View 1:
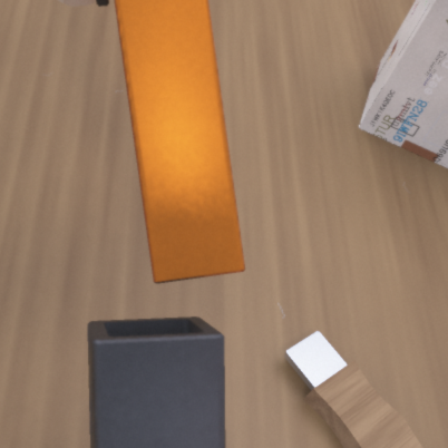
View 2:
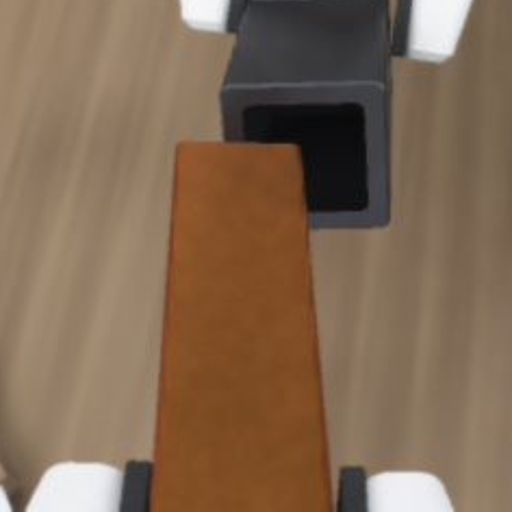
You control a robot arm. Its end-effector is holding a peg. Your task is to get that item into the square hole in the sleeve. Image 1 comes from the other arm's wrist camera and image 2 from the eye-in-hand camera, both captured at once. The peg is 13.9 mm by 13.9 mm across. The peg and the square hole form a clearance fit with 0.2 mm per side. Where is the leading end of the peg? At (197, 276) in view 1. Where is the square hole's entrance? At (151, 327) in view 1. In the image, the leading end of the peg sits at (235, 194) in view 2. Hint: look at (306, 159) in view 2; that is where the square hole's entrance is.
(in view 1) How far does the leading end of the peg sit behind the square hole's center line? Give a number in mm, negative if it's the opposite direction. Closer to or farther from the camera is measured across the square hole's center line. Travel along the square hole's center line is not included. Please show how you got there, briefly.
View 1: tip at (197, 276), square hole at (151, 327)
View 2: tip at (235, 194), square hole at (306, 159)
Let g be the gap along the axis, d the offset away from view 1's camera, and s the offset to the right in view 1
s ≈ 7.3 mm
In view 1 it looks 7.8 mm out along the axis: 0.99 g + 0.16 d - 0.01 s = 7.8
In view 2 it looks 4.9 mm out along the axis: 0.47 g + 0.88 d + 0.02 s = 4.9
Solving: g = 7.7 mm, d = 1.3 mm
Answer: 1.3

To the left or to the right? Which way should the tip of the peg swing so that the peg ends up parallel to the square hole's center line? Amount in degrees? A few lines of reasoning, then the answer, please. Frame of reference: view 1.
Tip at (197, 276)
30 mm back along its center line: (171, 87)
If it were straight, that would be at (195, 83)
The difference has a component of 23.8 px to the left
At about 6.41 px/mm, that's 23.8 / 6.41 = 3.7 mm
Its tail end leans asin(3.7 / 30) = 7° that way, so its tip points to the right
Answer: left, 7 degrees

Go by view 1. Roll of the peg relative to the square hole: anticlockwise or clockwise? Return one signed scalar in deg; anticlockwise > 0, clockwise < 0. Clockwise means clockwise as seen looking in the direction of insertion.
-7

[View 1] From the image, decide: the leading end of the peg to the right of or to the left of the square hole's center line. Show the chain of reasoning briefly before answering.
Tip at (197, 276), square hole at (151, 327)
Gap along the axis ≈ 7.7 mm
Pushed straight in, it lands at (198, 325)
Its miss has a component of 46.3 px to the right
Scale that way ≈ 6.35 px/mm
Offset = 46.3 / 6.35 = 7.3 mm
Answer: right

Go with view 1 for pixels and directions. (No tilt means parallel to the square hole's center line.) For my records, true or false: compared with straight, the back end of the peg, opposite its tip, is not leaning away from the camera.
False
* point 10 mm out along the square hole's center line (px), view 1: (150, 263)
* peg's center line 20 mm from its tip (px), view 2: (236, 308)
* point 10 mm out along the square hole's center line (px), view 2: (300, 202)
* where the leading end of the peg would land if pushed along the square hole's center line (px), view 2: (243, 161)

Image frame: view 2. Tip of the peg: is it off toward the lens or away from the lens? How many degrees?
Toward the lens, 3°

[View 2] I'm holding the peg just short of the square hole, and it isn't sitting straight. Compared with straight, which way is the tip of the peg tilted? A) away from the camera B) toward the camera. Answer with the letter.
B

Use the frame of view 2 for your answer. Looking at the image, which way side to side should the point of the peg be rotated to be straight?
Right
